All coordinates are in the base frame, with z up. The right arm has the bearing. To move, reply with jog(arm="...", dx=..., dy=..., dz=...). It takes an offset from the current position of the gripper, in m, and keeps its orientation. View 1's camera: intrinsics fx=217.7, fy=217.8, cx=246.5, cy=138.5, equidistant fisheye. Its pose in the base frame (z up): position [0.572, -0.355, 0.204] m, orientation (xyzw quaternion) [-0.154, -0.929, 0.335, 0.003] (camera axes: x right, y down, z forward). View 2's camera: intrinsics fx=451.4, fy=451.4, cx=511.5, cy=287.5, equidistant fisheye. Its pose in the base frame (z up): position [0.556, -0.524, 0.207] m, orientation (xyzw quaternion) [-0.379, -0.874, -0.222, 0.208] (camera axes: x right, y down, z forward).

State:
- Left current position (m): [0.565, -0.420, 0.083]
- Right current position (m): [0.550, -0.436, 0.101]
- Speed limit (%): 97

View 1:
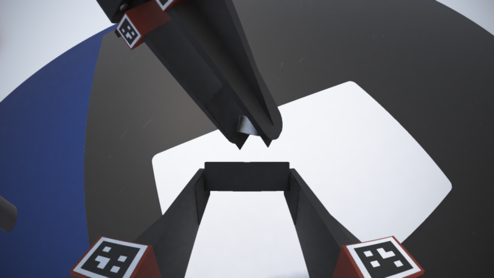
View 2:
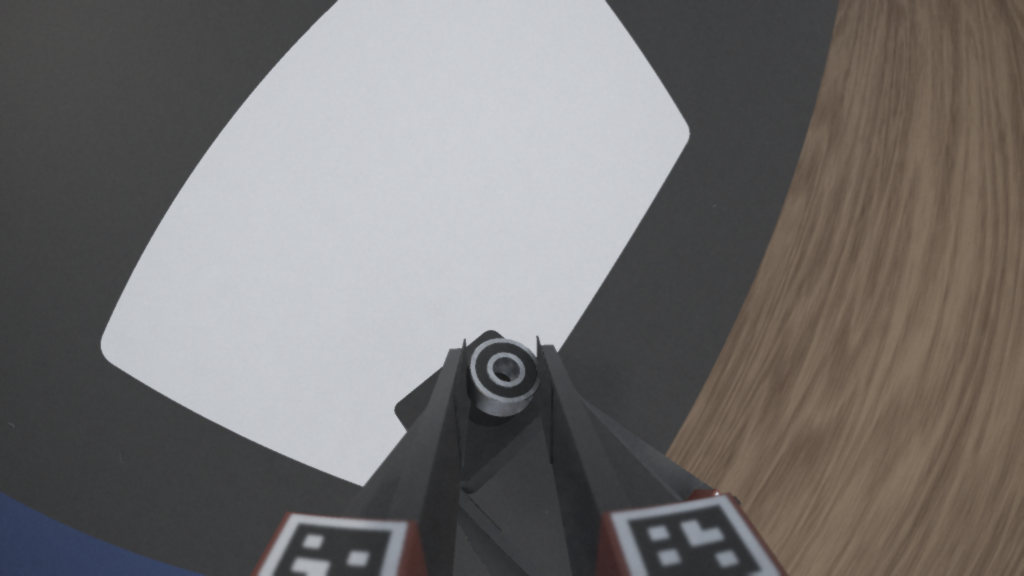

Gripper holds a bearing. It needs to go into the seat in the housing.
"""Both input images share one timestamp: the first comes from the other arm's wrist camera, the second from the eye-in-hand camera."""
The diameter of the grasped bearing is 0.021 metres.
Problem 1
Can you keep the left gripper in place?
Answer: jog(arm="left", dx=0.000, dy=0.000, dz=0.000)
